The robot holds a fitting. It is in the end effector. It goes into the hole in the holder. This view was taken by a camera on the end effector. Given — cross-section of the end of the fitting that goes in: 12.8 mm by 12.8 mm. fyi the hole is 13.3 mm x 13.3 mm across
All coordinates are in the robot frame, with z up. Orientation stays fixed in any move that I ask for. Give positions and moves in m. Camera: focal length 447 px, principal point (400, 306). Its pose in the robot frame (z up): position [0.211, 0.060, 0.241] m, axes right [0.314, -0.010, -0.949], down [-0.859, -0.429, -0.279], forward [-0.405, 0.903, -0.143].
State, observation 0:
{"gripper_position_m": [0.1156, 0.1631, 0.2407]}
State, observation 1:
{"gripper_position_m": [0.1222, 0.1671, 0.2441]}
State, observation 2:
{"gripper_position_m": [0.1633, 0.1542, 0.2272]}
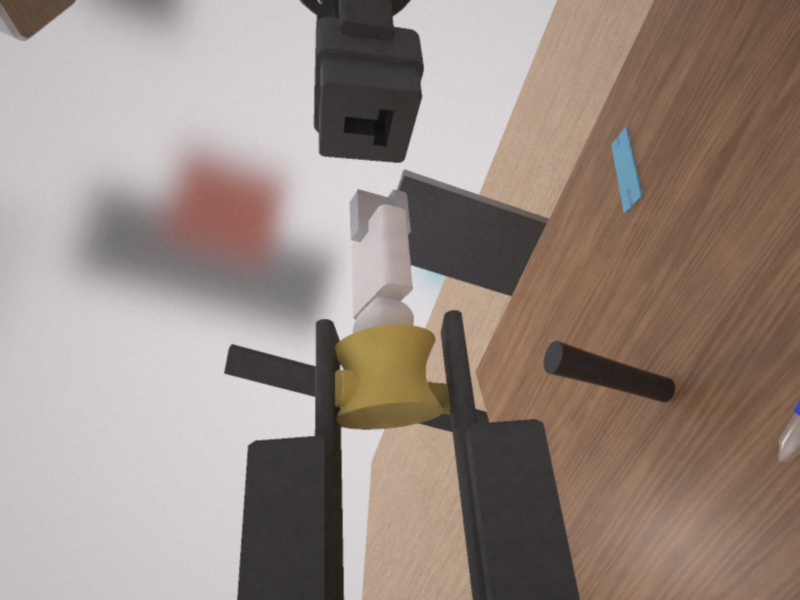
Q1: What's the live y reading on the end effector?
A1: 0.1542
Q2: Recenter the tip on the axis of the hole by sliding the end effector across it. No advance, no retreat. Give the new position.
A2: [0.1661, 0.1515, 0.2290]
